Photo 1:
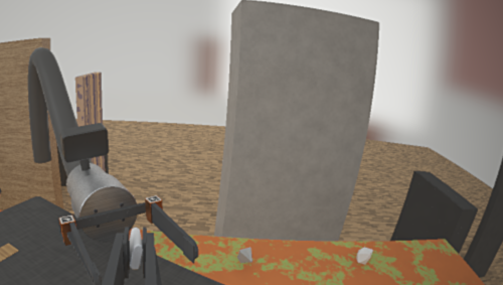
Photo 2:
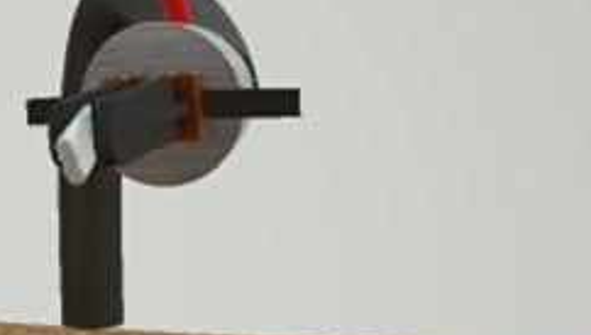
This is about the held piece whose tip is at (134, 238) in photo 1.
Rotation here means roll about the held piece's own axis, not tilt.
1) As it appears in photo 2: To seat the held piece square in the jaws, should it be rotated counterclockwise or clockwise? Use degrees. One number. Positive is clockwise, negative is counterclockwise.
13

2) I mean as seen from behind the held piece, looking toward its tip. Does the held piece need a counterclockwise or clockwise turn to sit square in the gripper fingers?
counterclockwise

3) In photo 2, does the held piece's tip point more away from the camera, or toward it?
toward

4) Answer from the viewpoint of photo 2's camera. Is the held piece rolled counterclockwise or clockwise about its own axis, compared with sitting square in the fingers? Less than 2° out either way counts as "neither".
counterclockwise

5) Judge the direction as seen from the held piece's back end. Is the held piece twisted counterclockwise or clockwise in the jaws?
clockwise
